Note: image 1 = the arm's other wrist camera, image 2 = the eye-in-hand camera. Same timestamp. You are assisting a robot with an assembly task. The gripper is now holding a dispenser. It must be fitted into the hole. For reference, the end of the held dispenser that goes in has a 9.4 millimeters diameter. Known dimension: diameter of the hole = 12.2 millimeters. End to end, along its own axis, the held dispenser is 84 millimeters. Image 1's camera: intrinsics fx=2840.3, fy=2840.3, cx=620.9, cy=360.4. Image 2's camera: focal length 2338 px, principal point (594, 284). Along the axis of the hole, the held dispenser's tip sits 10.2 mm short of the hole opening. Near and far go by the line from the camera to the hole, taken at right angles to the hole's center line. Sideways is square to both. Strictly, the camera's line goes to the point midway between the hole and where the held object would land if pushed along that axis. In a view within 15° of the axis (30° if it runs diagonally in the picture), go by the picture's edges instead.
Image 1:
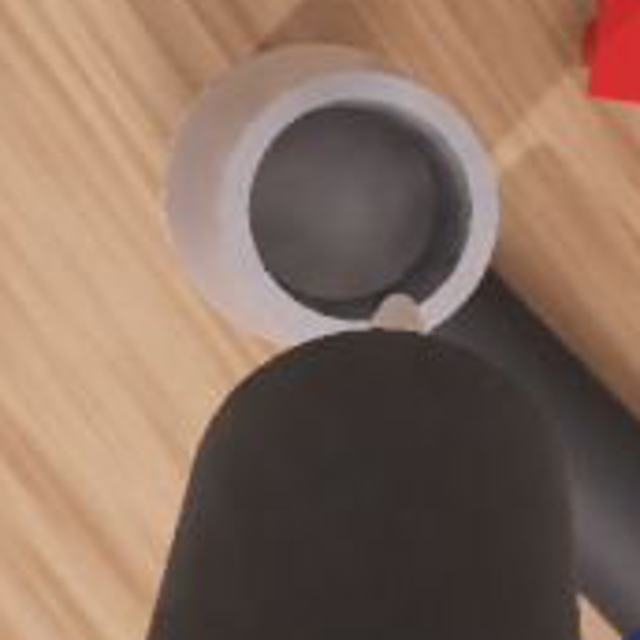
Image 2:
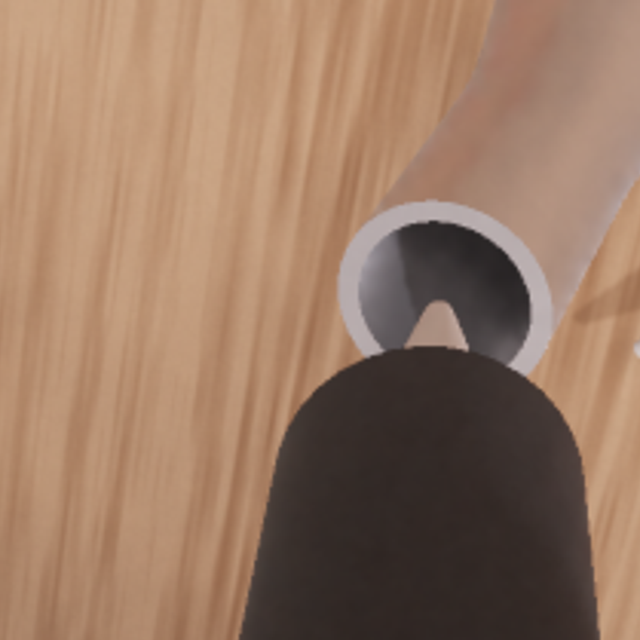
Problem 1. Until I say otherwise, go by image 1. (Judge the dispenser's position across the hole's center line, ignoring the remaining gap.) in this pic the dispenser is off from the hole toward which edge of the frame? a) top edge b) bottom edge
b

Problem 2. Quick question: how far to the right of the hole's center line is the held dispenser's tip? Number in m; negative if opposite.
0.0014

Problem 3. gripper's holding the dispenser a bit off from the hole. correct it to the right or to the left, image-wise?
to the left

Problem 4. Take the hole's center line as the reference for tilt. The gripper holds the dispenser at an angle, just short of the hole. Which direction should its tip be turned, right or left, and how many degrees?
Left, 5 degrees

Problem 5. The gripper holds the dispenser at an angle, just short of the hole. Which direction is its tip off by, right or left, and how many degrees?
Right, 5 degrees

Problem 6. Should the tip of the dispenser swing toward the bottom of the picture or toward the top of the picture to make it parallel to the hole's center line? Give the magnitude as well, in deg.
15° down

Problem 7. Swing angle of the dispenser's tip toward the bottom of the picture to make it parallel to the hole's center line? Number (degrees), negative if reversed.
15
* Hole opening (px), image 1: (360, 210)
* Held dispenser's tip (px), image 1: (399, 310)
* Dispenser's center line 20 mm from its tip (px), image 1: (385, 452)
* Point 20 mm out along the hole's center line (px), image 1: (382, 217)
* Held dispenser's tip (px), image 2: (438, 315)
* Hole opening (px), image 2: (444, 303)
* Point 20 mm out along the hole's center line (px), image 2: (353, 447)
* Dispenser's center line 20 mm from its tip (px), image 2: (432, 440)
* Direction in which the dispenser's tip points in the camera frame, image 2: [-0.04, -0.33, 0.94]
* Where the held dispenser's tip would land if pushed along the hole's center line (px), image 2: (480, 247)
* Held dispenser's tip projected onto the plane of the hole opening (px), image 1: (386, 301)

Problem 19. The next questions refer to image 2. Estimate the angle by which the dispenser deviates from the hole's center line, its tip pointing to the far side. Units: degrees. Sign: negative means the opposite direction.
13

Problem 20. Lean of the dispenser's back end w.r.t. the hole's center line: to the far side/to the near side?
Near side
